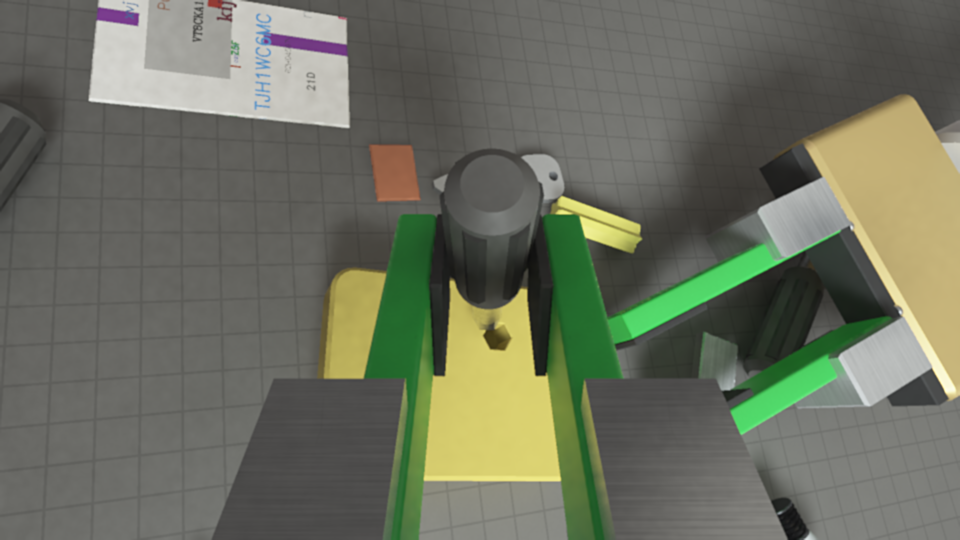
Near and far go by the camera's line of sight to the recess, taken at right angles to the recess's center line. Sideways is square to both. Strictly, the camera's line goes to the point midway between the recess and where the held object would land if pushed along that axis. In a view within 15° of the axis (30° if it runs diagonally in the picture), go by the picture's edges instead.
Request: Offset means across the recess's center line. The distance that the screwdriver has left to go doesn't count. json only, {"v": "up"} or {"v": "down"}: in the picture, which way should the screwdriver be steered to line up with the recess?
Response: {"v": "down"}
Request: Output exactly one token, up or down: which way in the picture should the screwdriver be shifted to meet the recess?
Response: down
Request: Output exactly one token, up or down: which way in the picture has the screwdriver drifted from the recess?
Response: up
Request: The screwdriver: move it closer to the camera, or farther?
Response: Farther
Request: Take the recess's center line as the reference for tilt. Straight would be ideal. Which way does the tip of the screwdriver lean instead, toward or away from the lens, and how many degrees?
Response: Away from the lens, 17.5°
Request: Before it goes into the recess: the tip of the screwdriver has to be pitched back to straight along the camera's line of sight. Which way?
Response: Toward the lens
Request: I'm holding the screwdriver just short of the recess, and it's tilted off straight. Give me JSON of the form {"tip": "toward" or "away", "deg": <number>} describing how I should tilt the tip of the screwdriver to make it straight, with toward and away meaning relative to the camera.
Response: {"tip": "toward", "deg": 17.5}
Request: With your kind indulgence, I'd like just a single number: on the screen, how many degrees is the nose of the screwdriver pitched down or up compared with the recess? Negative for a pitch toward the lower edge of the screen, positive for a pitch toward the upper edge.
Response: -11.4°
